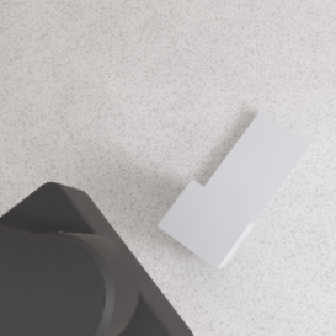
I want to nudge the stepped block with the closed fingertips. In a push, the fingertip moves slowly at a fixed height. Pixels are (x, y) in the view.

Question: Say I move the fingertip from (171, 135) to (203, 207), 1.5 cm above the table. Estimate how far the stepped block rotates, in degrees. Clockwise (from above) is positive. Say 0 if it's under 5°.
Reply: -19
